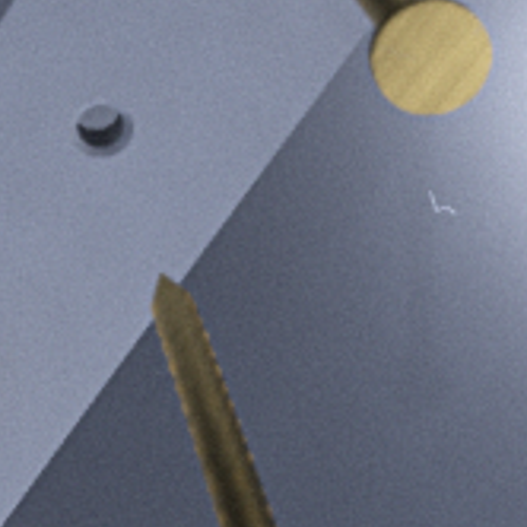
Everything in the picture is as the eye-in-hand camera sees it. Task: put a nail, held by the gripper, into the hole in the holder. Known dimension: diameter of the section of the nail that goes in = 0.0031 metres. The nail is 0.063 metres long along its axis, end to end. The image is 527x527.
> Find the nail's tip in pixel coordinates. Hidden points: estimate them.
(161, 275)
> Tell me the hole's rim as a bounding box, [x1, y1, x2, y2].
[77, 107, 125, 150]
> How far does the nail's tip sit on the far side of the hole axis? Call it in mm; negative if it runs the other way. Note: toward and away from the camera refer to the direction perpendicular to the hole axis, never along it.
3.2
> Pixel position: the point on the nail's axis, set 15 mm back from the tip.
(199, 382)
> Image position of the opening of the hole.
(101, 129)
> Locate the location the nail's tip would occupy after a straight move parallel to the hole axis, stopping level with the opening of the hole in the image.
(128, 157)
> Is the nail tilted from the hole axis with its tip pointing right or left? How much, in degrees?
2.1° left
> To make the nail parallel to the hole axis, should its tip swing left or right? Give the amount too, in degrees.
2.1° right
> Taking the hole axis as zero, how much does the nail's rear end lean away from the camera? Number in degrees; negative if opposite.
-1.1
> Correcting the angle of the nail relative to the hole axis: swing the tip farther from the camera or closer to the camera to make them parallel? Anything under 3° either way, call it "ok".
ok
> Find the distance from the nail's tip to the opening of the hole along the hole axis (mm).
20.7
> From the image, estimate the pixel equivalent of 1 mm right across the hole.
12.0
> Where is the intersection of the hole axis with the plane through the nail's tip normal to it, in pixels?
(130, 244)
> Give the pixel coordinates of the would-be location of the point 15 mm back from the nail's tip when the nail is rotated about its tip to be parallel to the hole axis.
(191, 387)
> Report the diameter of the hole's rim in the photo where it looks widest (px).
48
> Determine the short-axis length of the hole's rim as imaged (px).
43
